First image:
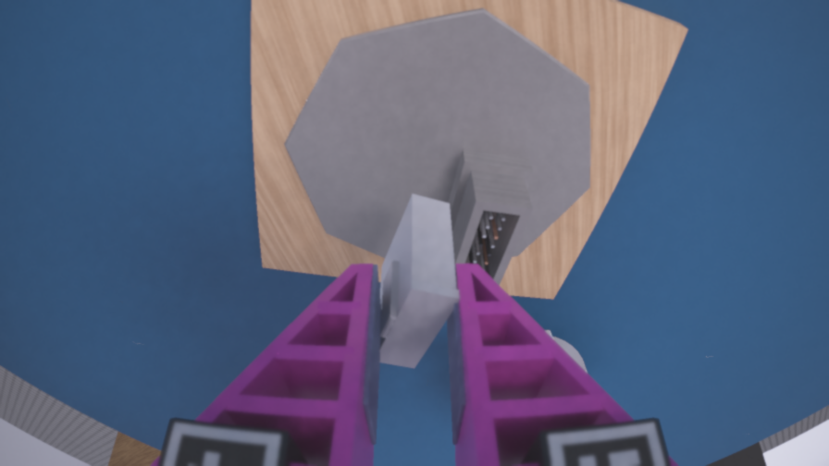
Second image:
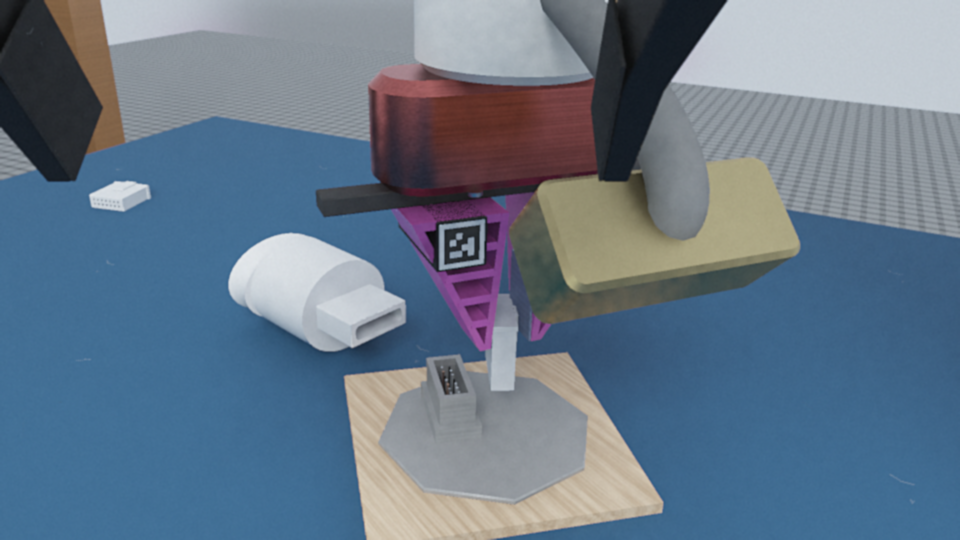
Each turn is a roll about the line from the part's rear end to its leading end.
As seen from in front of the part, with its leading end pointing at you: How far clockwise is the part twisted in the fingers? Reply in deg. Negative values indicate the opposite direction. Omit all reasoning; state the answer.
-18
